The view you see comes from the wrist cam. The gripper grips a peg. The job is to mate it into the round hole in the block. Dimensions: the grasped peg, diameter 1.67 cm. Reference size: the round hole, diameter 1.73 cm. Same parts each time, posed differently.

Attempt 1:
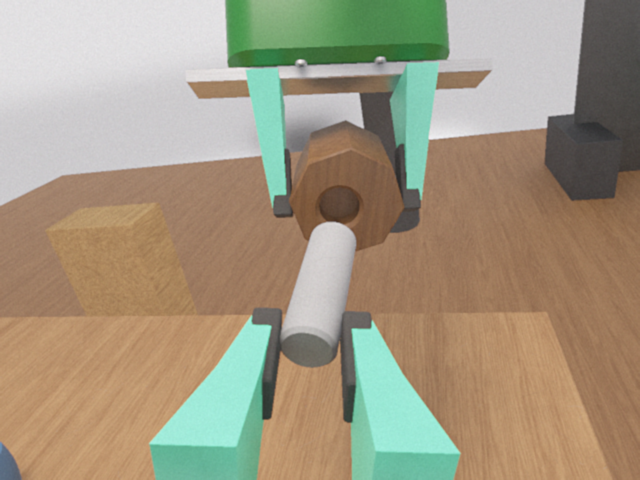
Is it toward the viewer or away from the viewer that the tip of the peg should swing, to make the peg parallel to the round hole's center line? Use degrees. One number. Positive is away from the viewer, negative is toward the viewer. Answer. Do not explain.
9
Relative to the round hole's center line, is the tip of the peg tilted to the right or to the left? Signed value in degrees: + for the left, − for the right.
-9
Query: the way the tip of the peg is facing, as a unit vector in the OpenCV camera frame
[0.15, -0.58, 0.80]
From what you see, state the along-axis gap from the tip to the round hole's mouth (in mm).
29.0

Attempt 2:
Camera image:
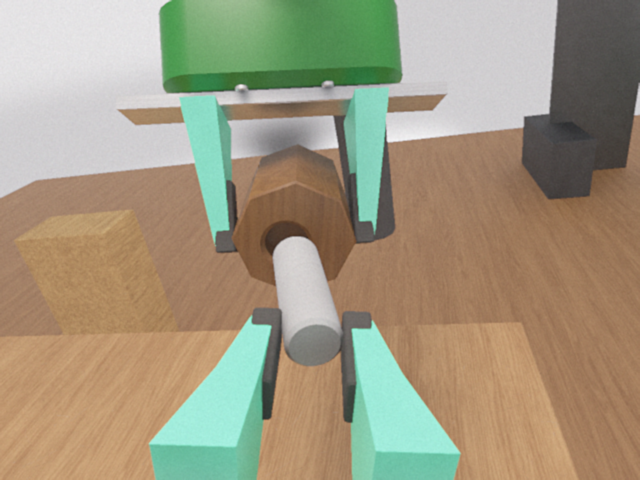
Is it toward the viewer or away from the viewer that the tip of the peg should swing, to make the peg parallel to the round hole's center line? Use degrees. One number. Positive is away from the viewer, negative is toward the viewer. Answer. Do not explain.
-1
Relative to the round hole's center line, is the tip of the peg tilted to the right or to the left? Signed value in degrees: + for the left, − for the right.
7
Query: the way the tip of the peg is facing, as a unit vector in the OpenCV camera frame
[-0.17, -0.44, 0.88]
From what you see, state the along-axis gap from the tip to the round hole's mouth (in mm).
9.6

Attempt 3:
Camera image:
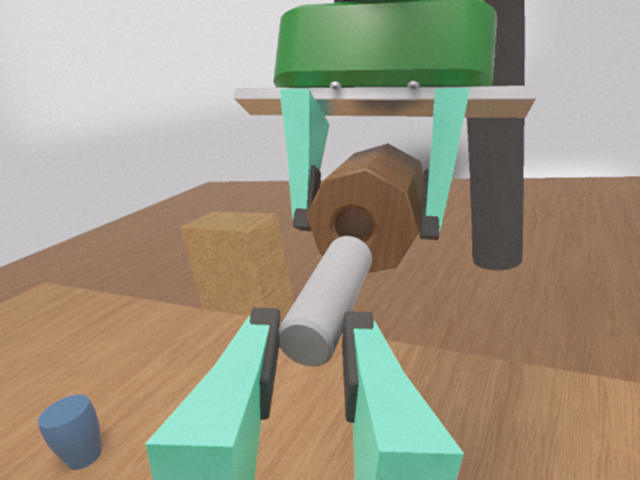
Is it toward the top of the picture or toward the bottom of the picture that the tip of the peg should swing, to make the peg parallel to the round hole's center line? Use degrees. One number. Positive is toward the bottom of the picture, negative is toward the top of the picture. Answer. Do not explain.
4
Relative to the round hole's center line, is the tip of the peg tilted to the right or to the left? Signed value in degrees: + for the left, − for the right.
0
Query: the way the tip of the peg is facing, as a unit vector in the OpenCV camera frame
[0.28, -0.44, 0.85]
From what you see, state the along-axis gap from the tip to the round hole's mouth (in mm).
26.8

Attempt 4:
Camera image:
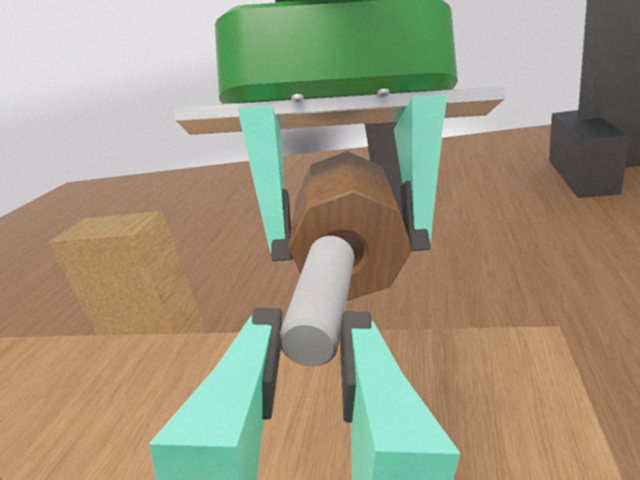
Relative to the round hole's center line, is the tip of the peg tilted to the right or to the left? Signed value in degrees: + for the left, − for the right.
-8
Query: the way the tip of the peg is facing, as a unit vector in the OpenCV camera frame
[0.13, -0.44, 0.89]
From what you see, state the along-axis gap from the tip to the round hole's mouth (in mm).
7.5

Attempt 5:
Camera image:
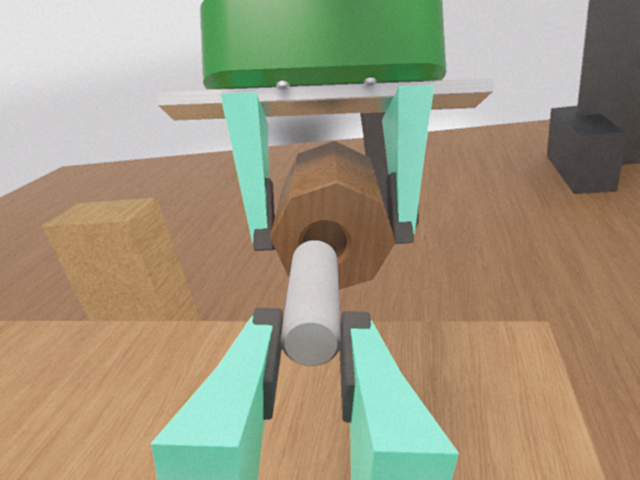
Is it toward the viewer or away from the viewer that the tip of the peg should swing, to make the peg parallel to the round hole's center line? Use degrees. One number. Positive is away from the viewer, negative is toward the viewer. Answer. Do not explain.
-4
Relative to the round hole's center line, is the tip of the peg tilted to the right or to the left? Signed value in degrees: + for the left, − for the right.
0
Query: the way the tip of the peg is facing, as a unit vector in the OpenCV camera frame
[-0.01, -0.40, 0.92]
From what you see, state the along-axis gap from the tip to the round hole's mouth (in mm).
7.1

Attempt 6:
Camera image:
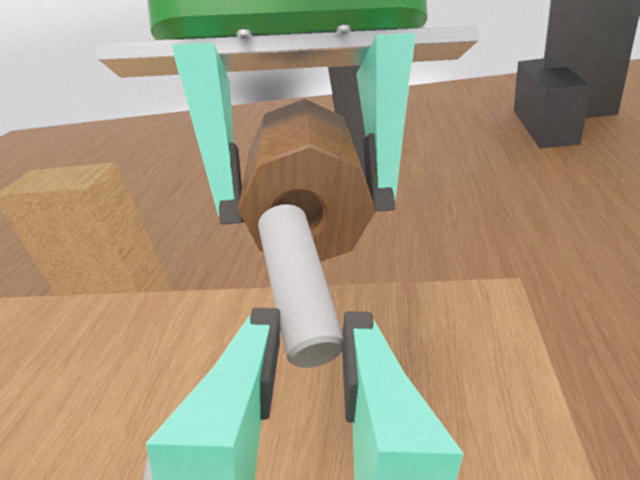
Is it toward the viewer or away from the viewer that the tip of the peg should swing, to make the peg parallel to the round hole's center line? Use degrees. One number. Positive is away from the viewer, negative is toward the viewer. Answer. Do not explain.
16
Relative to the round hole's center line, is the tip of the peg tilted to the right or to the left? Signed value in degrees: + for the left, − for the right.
11
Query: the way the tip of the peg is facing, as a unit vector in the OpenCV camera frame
[-0.25, -0.74, 0.63]
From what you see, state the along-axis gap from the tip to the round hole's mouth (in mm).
2.5

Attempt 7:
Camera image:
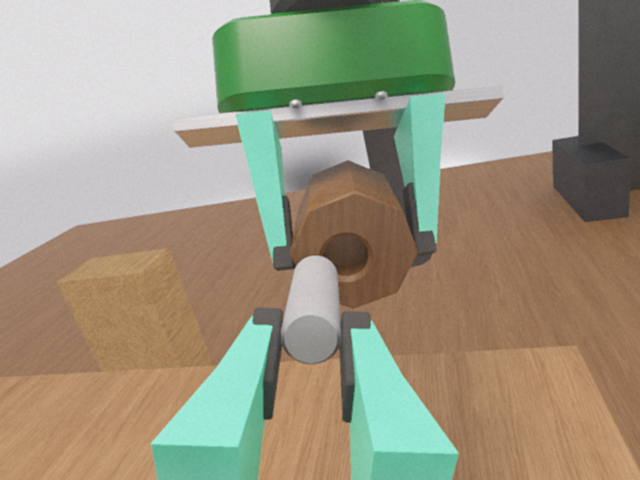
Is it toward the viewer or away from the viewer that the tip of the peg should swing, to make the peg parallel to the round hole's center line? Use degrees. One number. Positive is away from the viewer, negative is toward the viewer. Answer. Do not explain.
-7
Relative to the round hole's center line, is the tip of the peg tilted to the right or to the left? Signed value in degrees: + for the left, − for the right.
0
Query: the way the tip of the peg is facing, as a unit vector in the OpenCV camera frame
[0.00, -0.25, 0.97]
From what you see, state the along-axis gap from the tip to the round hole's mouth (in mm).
1.9
